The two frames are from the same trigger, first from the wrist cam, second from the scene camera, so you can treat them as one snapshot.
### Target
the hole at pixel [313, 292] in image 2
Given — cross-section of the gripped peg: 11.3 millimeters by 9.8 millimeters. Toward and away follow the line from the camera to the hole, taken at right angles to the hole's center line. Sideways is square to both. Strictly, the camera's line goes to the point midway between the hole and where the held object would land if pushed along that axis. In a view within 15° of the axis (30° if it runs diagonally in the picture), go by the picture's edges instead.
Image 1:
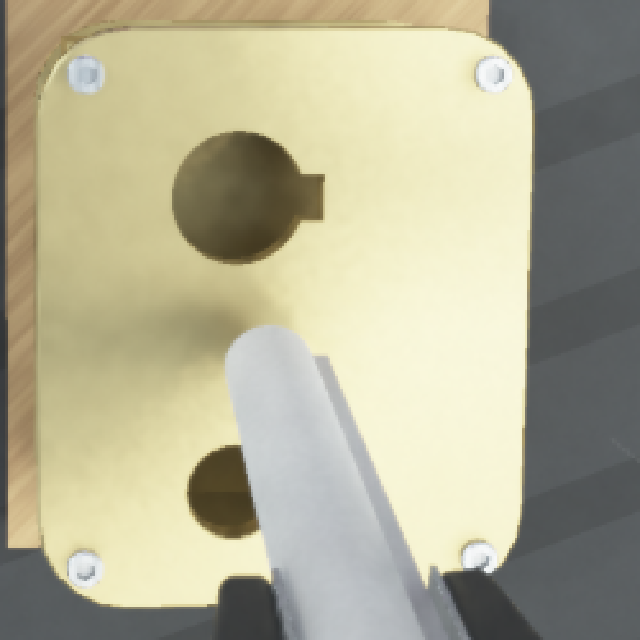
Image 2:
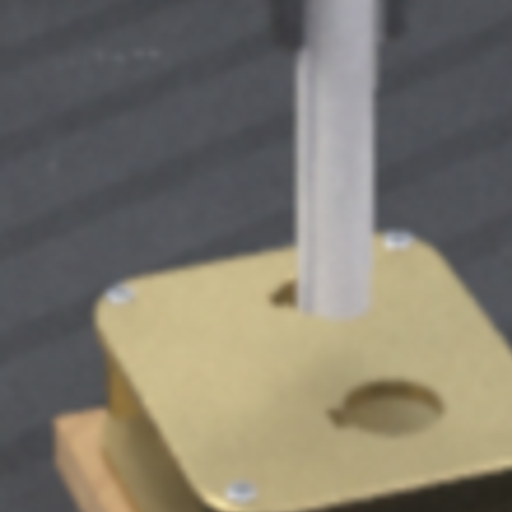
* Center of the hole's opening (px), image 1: (234, 492)
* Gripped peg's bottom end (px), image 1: (269, 366)
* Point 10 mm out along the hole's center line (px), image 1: (250, 527)
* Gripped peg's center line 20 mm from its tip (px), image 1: (296, 454)
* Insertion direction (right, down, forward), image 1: [-0.07, -0.09, 0.99]
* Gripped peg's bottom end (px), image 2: (339, 305)
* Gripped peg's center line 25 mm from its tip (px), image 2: (340, 155)
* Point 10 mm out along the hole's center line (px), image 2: (313, 238)
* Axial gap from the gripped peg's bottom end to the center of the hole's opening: 8.3 mm
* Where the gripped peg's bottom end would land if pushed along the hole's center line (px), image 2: (339, 351)
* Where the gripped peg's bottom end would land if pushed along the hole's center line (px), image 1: (255, 346)
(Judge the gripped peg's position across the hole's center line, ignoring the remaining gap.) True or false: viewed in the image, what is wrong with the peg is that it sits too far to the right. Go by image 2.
True
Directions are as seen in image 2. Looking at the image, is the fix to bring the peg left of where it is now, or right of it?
The fix is to bring it left.
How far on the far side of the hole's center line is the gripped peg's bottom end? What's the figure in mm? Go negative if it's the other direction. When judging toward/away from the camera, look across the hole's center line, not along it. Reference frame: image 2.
-17.2
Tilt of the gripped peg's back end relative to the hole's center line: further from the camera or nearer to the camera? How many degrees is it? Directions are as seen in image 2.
Further, 8.3°
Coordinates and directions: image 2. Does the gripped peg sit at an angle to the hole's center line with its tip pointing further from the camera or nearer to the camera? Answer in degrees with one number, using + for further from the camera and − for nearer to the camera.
-8.3
